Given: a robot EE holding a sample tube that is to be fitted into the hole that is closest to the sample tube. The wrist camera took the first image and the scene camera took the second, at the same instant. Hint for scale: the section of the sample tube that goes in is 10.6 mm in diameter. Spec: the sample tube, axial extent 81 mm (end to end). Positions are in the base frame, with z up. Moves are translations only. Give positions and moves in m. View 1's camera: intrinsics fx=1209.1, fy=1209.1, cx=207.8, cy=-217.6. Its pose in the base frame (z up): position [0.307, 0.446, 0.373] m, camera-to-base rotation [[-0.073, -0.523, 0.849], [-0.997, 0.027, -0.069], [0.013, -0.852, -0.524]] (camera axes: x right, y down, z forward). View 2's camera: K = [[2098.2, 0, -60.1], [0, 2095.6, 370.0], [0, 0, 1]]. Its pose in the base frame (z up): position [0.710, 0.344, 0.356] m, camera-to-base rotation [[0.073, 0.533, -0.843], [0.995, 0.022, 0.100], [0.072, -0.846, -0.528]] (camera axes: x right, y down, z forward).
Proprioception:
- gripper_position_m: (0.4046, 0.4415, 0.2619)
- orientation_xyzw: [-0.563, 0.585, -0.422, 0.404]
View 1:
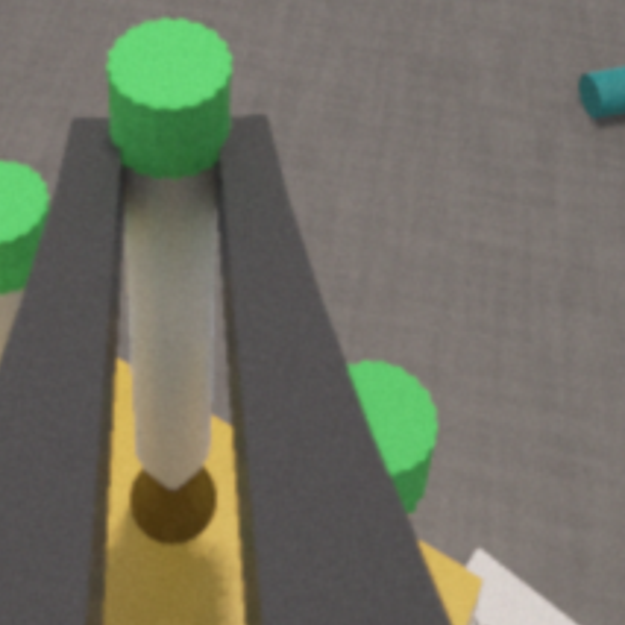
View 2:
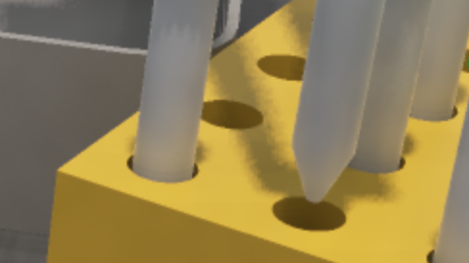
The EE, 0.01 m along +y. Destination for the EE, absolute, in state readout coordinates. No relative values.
(0.4046, 0.4515, 0.2619)
